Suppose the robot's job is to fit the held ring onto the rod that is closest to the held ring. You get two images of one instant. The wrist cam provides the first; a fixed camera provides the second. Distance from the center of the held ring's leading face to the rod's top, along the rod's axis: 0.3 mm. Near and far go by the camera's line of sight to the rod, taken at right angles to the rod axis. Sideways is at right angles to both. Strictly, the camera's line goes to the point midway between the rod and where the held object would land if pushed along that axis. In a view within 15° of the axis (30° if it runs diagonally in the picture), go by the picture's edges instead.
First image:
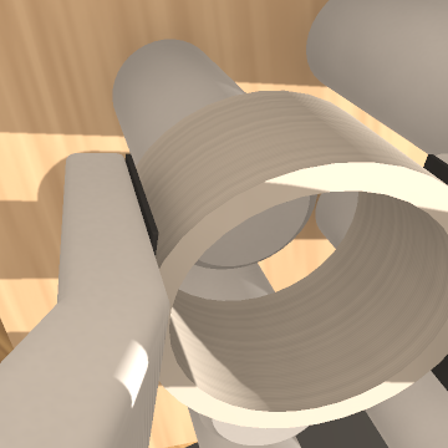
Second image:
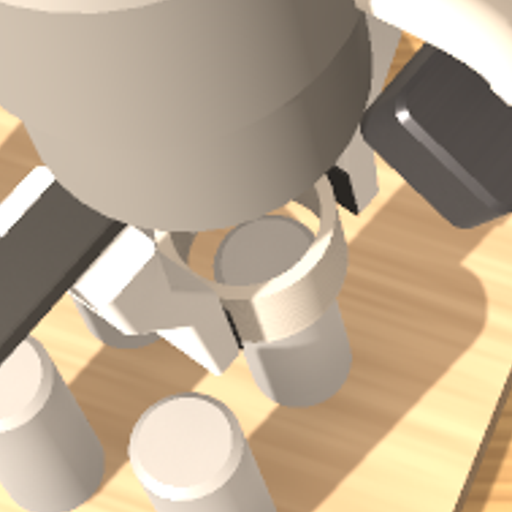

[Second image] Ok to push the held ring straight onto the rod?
Yes. It's lined up and straight, so push it straight on.
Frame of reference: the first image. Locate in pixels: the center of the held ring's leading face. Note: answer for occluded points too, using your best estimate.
[247, 215]
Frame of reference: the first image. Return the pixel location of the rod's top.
[239, 210]
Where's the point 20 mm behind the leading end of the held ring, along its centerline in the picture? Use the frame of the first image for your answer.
[303, 304]
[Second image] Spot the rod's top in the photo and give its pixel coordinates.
[267, 260]
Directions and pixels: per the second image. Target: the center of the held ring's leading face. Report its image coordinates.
[260, 262]
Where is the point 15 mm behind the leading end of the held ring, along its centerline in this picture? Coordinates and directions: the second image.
[249, 231]
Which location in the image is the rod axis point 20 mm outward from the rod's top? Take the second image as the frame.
[253, 219]
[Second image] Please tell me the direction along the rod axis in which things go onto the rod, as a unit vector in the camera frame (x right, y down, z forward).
[0.04, 0.39, 0.92]
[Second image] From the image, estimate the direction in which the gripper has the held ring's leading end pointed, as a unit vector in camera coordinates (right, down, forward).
[0.04, 0.39, 0.92]
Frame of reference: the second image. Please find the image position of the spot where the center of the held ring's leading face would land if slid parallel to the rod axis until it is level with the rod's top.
[260, 262]
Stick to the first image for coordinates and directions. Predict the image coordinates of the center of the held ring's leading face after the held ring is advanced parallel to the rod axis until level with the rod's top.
[246, 215]
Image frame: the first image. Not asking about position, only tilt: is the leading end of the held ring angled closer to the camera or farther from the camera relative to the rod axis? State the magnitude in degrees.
0 degrees
